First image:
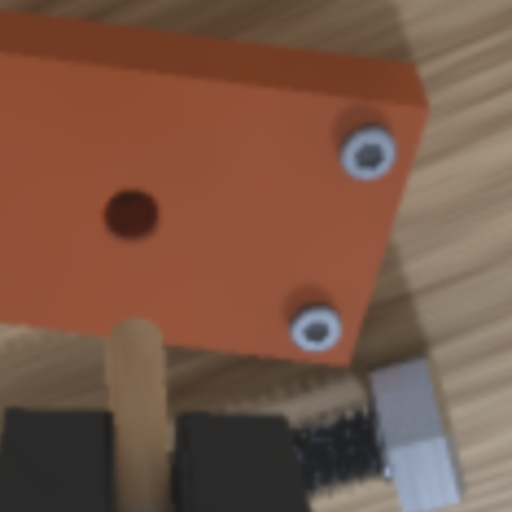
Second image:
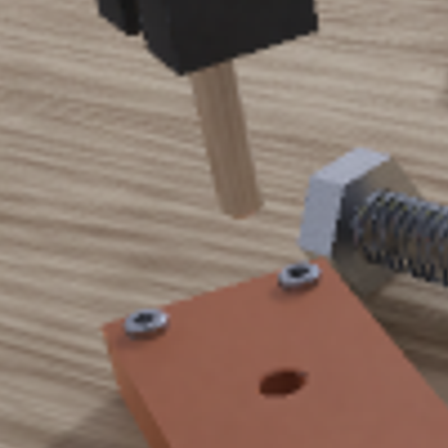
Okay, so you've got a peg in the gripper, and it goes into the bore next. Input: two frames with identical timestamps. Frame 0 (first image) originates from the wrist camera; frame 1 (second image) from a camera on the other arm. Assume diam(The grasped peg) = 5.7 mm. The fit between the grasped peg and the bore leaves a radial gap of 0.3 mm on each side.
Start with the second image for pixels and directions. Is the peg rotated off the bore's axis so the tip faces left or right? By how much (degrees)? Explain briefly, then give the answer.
Tip at (243, 212)
10 mm back along its center line: (227, 139)
If it were straight, that would be at (227, 139)
The difference has a component of 0.0 px right
At about 8.2 px/mm, that's 0.0 / 8.2 = 0.0 mm
Its rear end leans asin(0.0 / 10) = 0° that way
Answer: 0 deg
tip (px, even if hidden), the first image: (134, 336)
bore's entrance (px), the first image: (130, 216)
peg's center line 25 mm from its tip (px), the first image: (140, 484)
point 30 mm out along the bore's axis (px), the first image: (135, 361)
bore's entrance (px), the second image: (281, 382)
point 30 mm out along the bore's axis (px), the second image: (235, 178)
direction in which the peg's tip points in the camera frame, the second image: [0.09, 0.79, 0.60]
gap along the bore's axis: 25.3 mm
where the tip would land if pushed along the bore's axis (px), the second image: (281, 382)
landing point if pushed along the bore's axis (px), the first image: (130, 216)
